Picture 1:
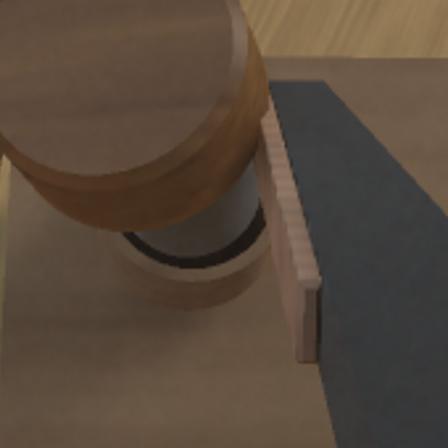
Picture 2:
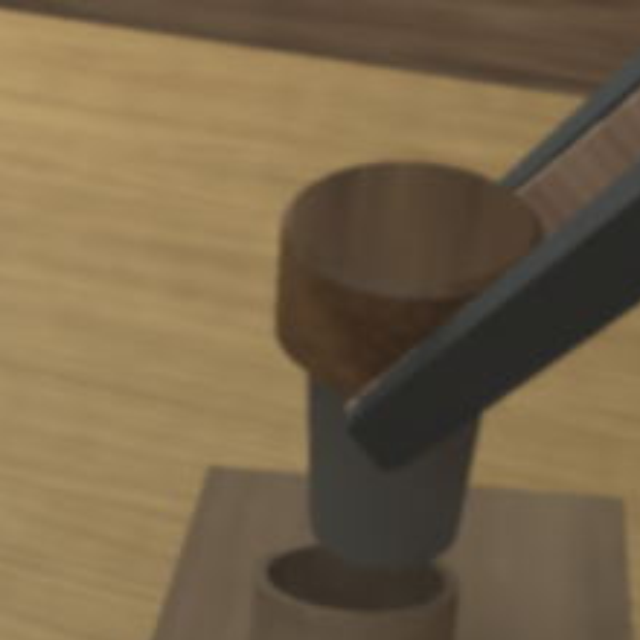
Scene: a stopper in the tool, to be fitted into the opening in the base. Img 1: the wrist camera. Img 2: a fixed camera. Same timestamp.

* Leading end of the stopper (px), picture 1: (191, 187)
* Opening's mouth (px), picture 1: (190, 187)
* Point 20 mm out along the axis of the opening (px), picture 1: (199, 112)
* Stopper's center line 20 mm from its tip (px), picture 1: (145, 115)
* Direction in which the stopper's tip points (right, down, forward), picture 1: [0.27, 0.49, 0.83]
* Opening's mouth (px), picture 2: (356, 576)
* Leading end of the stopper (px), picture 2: (383, 523)
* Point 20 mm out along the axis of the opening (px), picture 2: (370, 388)
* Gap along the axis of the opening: 6.0 mm
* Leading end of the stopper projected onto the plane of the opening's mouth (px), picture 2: (379, 579)
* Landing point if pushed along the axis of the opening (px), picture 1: (188, 207)
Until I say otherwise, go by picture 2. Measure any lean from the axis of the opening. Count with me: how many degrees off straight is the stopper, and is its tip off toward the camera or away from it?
15 degrees, away from the camera.
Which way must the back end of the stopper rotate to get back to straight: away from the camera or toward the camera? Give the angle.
Away from the camera, 15°
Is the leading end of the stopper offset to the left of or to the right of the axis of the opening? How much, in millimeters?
2.3 mm right
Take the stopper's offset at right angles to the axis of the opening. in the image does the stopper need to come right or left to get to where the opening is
left
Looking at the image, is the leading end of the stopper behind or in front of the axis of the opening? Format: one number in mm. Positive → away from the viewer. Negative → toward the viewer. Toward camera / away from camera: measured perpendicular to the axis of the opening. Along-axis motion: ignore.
-0.3
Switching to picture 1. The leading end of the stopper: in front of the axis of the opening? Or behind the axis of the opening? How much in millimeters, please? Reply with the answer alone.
2.3 mm in front
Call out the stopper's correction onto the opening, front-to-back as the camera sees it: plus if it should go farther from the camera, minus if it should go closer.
+2.3 mm
